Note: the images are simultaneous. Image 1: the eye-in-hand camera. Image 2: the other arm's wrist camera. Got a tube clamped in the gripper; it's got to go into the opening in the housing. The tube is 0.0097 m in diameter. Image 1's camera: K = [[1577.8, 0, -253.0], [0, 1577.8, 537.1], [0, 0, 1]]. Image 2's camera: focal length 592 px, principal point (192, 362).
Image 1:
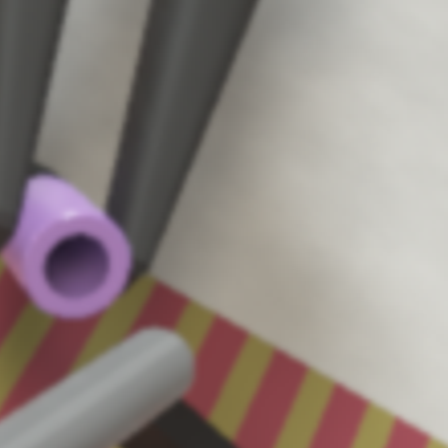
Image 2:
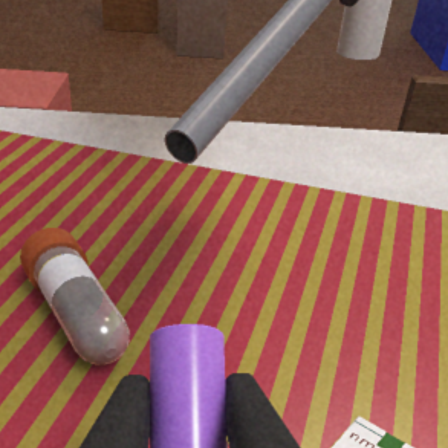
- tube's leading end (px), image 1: (157, 366)
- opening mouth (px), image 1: (76, 266)
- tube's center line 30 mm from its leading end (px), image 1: (59, 434)
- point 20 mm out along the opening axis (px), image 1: (105, 297)
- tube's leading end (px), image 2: (180, 147)
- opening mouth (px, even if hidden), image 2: (186, 335)
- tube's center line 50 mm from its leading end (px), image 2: (272, 44)
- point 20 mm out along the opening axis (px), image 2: (185, 254)
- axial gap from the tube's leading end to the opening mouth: 50 mm
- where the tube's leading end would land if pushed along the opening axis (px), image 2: (184, 337)
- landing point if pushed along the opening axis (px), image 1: (76, 274)
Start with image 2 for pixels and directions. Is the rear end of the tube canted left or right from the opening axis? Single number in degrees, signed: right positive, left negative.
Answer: 32
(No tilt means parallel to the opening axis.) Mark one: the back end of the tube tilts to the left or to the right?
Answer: right
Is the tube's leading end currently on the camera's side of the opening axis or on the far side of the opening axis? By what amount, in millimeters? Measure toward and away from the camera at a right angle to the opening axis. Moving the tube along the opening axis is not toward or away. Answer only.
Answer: far side, 1 mm
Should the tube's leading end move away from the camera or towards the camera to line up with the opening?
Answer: towards
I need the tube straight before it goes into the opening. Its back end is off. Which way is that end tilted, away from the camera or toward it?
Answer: Away from the camera.
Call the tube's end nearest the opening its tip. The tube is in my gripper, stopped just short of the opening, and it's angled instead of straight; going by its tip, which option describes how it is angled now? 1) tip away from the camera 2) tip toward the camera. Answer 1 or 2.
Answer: 2
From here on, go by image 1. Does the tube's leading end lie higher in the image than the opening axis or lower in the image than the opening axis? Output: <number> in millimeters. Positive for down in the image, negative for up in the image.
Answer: 1
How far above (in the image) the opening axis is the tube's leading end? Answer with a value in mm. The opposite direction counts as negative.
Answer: -1
